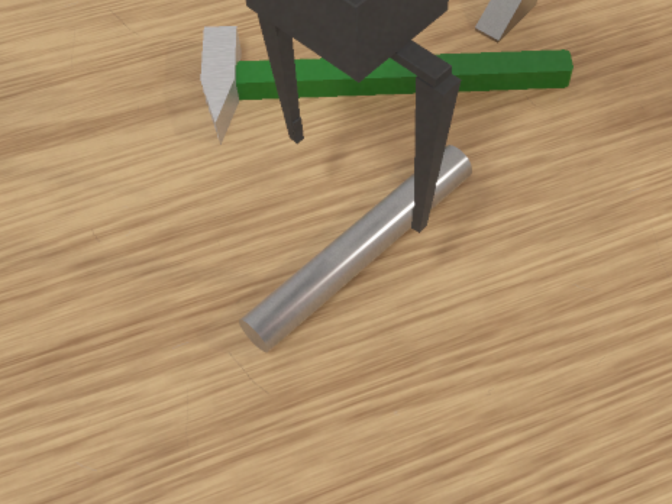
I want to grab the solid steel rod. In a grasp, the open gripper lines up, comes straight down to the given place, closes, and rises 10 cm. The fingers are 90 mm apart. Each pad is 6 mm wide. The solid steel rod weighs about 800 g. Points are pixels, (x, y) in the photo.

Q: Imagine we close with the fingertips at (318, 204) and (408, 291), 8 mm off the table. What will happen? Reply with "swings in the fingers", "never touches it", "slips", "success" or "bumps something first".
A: success
